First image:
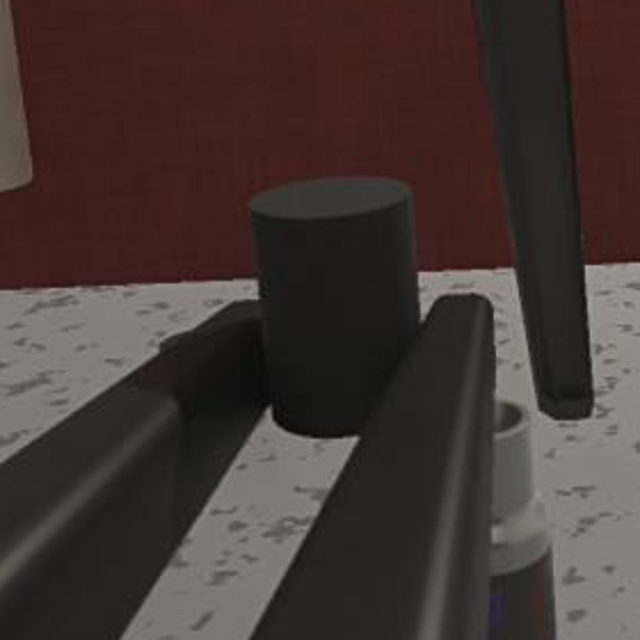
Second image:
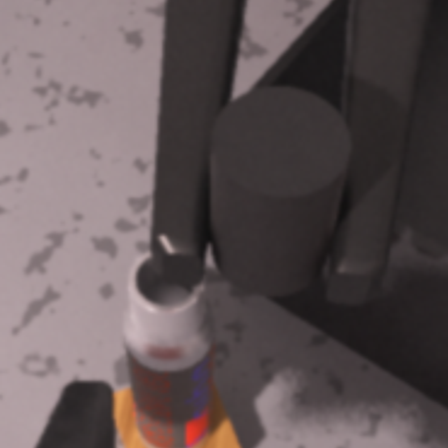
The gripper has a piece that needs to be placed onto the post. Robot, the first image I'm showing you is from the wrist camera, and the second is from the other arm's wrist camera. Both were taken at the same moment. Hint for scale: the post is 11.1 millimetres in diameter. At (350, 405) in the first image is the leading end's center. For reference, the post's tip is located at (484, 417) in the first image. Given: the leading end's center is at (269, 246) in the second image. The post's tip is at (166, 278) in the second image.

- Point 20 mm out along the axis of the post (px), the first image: (474, 259)
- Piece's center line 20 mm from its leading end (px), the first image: (335, 239)
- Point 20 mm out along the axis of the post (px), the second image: (161, 201)
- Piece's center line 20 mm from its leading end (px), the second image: (278, 163)
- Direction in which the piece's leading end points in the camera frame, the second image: [-0.05, 0.51, 0.86]
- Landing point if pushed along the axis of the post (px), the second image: (267, 261)
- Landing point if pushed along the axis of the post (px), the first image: (354, 441)
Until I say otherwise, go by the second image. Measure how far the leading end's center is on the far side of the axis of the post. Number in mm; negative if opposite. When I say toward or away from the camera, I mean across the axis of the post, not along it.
3.4
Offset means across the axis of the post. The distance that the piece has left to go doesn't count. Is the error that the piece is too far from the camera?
Yes
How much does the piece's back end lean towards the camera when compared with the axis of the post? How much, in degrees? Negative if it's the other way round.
0.0
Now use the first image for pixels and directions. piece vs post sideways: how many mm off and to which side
15.1 mm, left
